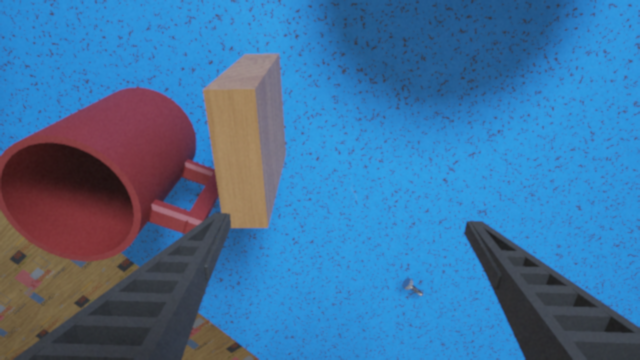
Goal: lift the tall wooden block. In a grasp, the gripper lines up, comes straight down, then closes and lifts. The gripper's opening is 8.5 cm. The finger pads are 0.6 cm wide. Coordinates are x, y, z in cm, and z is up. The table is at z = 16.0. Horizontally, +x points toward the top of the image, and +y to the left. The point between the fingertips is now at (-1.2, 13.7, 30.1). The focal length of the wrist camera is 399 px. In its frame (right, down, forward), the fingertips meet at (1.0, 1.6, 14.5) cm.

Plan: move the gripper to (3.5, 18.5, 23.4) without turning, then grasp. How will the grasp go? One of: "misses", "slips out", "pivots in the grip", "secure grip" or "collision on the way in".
misses
